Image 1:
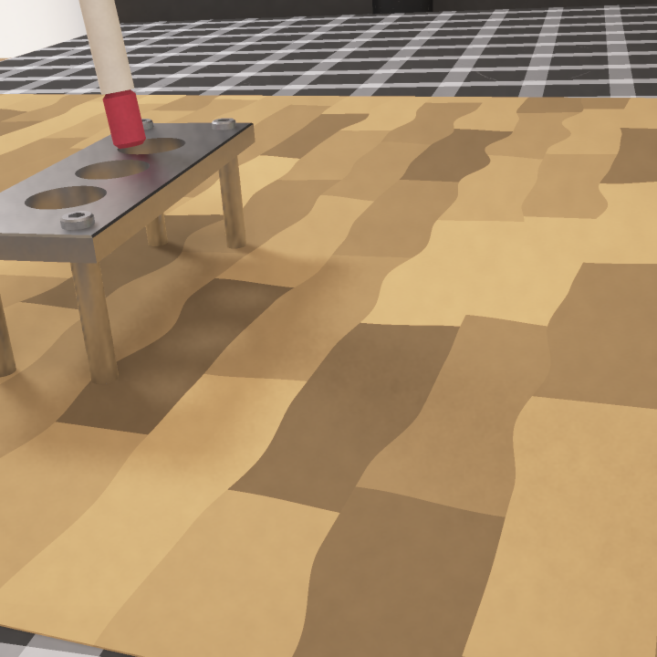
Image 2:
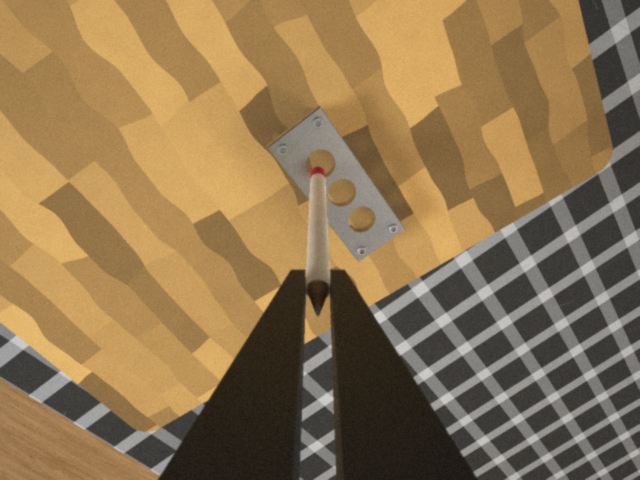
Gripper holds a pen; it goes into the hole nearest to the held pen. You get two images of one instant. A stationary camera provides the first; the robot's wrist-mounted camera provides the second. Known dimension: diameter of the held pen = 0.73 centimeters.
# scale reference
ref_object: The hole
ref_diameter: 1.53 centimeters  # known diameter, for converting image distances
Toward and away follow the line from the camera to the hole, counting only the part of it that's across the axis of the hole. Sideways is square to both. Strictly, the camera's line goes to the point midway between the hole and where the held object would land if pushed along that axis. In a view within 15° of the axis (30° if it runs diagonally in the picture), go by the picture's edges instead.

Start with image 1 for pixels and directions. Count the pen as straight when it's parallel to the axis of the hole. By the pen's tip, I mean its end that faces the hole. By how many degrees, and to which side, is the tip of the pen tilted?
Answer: 5° to the right
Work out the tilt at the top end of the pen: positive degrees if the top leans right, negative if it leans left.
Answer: -5°
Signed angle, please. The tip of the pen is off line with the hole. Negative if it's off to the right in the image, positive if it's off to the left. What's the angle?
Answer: -5°
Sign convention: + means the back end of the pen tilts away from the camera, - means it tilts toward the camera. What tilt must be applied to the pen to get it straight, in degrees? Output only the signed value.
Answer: -8
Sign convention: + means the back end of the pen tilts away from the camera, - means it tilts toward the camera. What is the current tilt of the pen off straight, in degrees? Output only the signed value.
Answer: +8
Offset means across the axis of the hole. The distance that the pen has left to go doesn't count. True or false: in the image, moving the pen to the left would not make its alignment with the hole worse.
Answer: False
